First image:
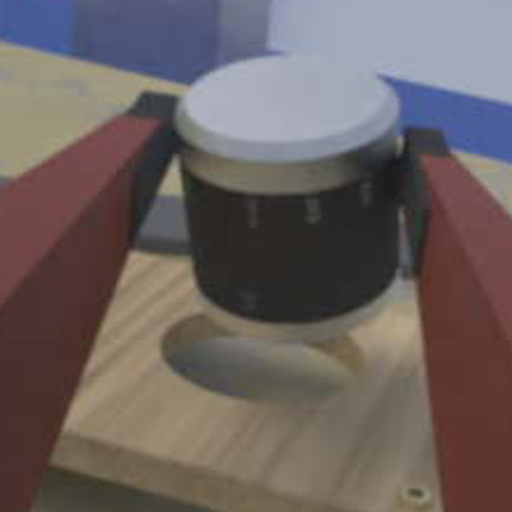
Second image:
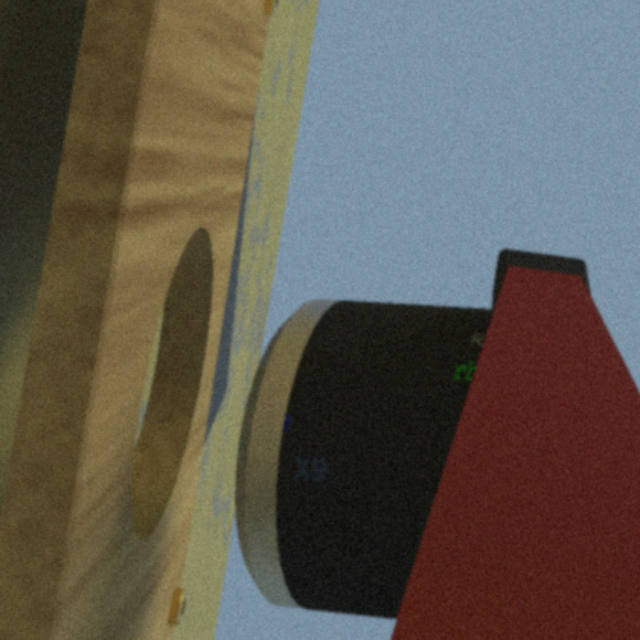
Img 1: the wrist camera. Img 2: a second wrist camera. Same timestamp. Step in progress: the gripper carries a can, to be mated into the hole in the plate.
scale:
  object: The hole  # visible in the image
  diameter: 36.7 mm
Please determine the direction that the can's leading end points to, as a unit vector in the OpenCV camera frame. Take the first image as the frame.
[0.01, 0.85, 0.53]
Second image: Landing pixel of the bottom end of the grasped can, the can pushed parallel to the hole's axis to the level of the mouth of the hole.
(164, 430)
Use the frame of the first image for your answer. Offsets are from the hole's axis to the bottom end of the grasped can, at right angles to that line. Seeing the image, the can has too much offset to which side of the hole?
The right
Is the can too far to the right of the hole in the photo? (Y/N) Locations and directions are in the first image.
Y
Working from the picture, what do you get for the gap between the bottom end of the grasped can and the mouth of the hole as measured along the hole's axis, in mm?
14.7 mm
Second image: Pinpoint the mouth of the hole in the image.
(176, 379)
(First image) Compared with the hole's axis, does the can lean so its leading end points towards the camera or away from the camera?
away
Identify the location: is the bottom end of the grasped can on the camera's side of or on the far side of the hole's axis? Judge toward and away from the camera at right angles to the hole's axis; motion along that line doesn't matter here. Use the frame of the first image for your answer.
camera's side
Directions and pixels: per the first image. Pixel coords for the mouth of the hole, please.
(264, 350)
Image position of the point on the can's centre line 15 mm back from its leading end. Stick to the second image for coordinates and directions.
(410, 455)
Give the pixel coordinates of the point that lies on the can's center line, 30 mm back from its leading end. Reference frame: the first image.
(288, 131)
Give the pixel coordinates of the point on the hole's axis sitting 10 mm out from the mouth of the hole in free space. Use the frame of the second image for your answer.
(259, 389)
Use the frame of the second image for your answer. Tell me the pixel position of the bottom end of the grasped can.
(288, 445)
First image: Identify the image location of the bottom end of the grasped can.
(299, 287)
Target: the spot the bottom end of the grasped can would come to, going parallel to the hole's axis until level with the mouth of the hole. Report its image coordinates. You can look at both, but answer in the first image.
(289, 364)
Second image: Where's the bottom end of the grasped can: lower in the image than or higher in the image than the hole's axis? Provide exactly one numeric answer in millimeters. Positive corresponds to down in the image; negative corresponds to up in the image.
6.0
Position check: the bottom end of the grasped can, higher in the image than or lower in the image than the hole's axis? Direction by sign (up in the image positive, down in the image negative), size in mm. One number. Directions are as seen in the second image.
-6.0
